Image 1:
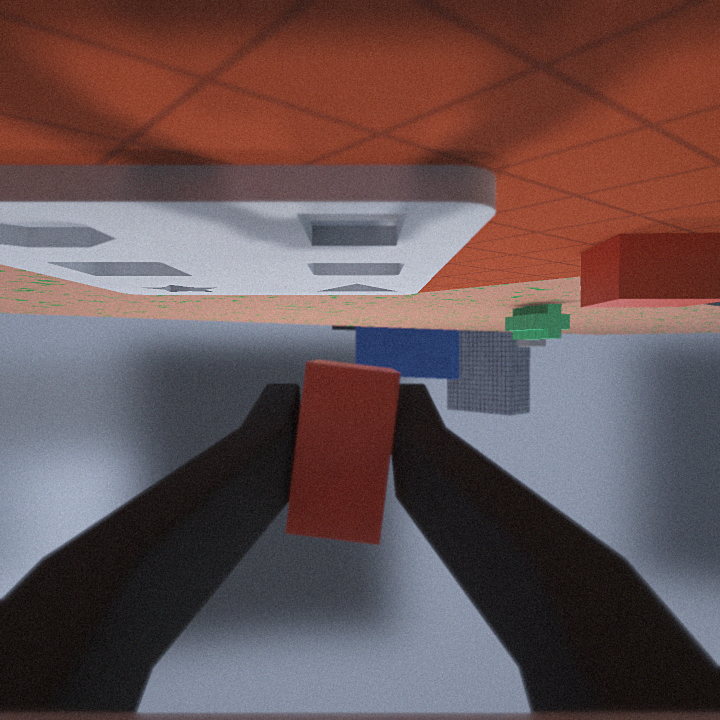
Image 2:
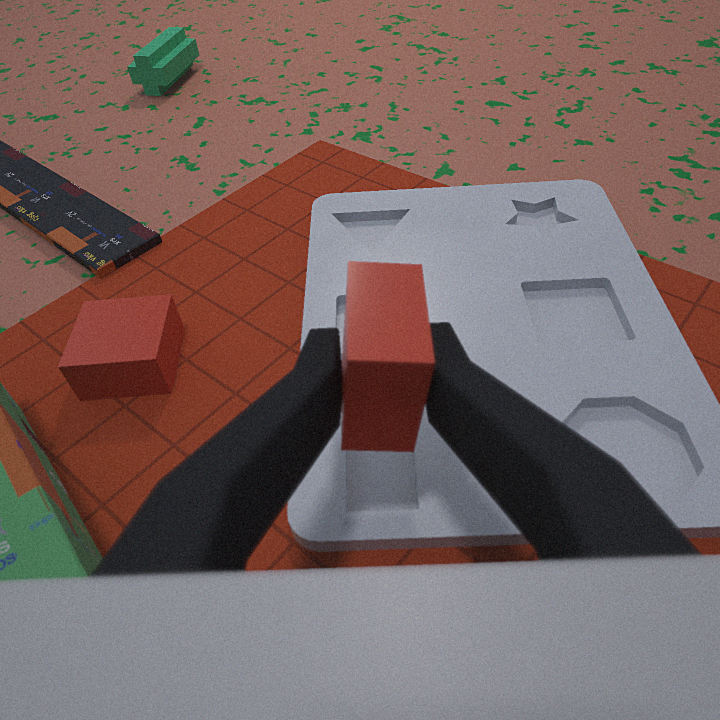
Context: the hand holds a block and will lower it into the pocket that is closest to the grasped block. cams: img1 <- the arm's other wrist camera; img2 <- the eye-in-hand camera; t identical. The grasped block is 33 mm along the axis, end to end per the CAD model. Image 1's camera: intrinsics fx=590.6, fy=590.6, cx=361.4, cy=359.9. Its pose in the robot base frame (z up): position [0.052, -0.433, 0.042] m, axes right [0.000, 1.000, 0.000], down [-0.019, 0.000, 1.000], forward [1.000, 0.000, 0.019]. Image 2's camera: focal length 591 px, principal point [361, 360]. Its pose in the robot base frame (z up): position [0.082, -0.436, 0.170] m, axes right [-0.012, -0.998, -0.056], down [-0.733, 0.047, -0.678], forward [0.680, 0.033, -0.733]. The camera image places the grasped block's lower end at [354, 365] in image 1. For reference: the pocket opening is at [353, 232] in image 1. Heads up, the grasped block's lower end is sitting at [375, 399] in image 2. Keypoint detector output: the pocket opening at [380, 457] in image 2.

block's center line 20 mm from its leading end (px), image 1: [343, 455]
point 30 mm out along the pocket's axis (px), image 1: [353, 367]
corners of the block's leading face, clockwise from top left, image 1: [306, 361], [318, 359], [392, 368], [400, 373]
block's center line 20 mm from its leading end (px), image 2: [382, 348]
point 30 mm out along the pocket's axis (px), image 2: [376, 395]
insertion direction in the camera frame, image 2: [0.06, 0.68, 0.73]
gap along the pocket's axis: 29.5 mm
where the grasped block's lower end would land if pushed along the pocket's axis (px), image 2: [379, 460]
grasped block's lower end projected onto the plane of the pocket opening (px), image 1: [354, 231]
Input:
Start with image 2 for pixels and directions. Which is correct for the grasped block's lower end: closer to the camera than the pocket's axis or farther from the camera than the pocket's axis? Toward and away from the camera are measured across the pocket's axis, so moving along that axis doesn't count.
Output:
closer
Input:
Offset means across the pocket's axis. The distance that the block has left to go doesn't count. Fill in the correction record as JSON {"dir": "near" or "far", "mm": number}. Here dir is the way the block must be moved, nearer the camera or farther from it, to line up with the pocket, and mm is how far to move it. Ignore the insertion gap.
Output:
{"dir": "far", "mm": 1.0}
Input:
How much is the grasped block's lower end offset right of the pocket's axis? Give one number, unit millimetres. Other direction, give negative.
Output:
-0.3
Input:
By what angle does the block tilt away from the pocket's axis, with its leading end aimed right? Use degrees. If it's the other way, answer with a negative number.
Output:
-7
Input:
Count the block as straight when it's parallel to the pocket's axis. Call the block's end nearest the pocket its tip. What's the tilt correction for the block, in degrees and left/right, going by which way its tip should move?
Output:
7° right
